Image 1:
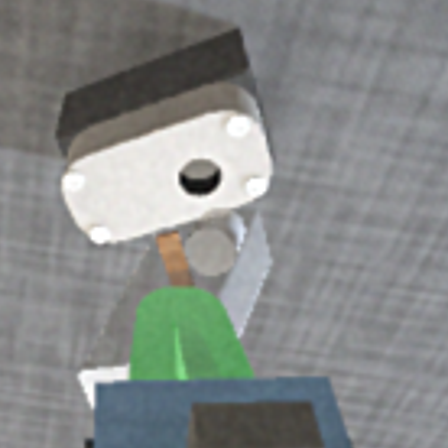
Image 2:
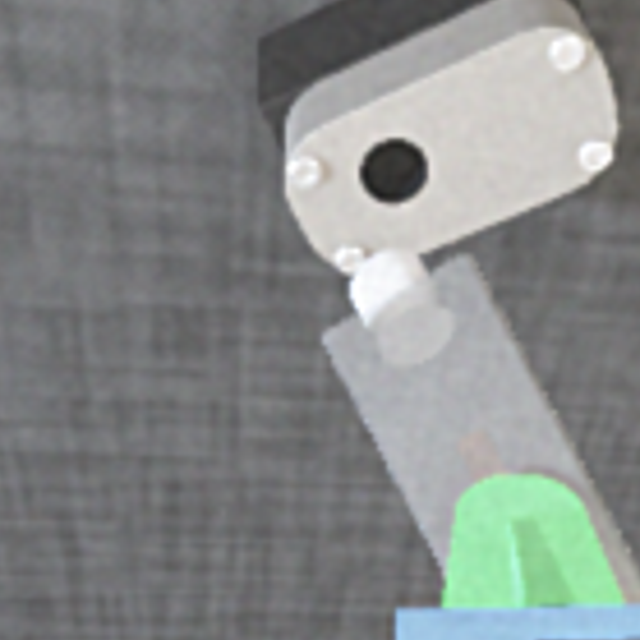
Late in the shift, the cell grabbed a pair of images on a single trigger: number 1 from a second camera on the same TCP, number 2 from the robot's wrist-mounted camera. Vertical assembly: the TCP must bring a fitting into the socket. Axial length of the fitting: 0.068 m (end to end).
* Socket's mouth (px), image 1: (200, 178)
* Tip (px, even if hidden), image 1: (220, 229)
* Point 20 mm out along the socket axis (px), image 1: (202, 217)
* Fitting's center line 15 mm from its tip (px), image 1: (207, 256)
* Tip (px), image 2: (387, 280)
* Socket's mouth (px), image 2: (394, 172)
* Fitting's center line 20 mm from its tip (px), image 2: (433, 368)
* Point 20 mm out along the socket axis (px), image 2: (405, 232)
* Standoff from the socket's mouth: 29.0 mm
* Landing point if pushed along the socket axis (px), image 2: (373, 187)
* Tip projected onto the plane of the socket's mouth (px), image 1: (214, 169)
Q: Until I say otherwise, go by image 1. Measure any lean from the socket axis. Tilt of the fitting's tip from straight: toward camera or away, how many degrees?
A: Away, 11°
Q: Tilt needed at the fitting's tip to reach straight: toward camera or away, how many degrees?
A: Toward, 11°
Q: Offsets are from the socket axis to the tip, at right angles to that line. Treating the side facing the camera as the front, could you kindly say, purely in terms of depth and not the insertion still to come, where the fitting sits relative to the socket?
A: In front of it
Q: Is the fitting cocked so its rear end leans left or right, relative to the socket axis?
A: Left
